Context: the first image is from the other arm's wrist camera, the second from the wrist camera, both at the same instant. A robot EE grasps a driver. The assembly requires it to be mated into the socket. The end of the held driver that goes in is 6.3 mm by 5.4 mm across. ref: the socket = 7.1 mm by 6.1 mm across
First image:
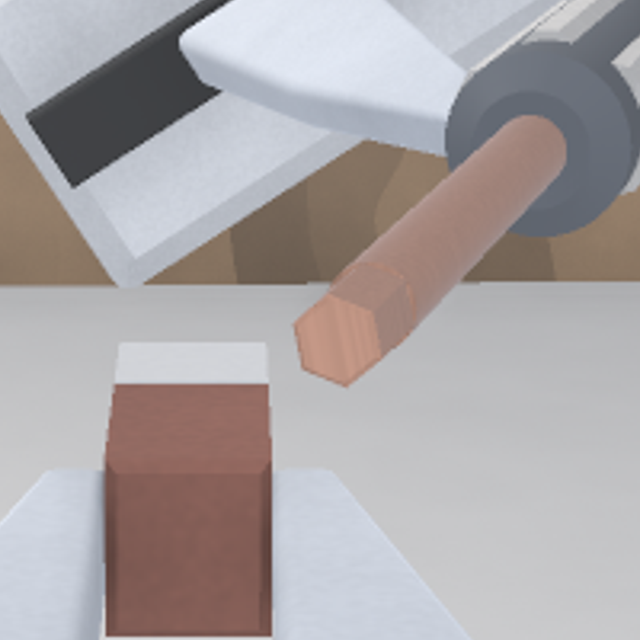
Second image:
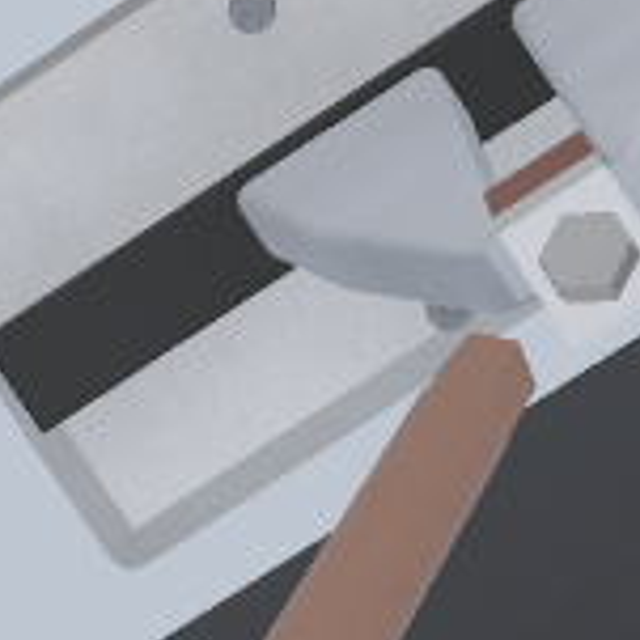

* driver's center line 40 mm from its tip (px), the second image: (356, 601)
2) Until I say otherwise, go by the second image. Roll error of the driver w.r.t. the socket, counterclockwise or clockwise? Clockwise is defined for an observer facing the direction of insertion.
clockwise
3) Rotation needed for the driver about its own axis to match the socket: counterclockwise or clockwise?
counterclockwise
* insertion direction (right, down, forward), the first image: [0.00, 0.16, -0.99]
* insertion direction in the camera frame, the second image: [0.04, -0.21, 0.98]
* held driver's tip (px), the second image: (489, 374)
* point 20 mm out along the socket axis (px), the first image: (196, 336)
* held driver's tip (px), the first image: (335, 342)
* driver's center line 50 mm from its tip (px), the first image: (485, 195)
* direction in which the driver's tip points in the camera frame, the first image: [-0.27, 0.15, -0.95]
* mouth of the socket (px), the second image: (589, 257)
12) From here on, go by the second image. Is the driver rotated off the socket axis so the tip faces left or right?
right
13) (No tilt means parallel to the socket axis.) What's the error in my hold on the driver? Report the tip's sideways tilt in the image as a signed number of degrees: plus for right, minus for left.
13°
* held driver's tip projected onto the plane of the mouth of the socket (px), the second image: (476, 330)
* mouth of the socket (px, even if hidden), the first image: (193, 421)
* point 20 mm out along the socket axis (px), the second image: (611, 300)
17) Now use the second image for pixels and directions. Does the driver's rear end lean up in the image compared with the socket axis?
no
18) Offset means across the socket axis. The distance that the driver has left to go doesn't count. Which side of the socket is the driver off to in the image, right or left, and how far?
Left, 7.5 mm
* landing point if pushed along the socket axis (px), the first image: (347, 421)
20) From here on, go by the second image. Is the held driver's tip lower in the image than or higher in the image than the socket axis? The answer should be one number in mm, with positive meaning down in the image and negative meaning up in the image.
5.0
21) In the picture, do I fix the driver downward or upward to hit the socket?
Fix it upward in the picture.
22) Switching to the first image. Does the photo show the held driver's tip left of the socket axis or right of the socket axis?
right
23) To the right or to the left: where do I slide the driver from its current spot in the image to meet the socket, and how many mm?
To the left, 9.0 mm
